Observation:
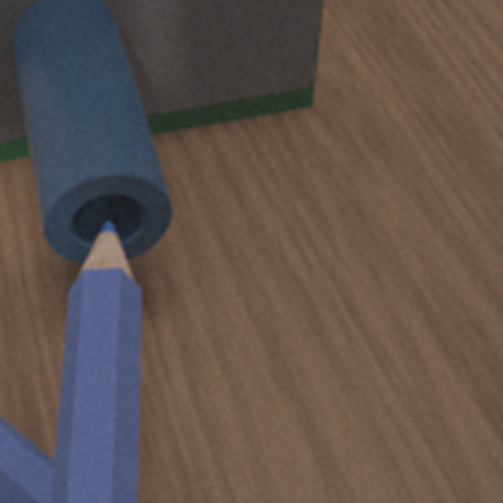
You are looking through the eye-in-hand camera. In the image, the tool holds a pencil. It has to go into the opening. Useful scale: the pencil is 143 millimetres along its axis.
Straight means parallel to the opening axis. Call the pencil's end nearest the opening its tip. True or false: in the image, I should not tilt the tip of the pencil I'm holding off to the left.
False
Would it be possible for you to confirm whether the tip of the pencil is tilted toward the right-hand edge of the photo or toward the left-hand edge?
It is tilted toward the right-hand edge.
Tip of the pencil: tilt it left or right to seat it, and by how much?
Left by 12°
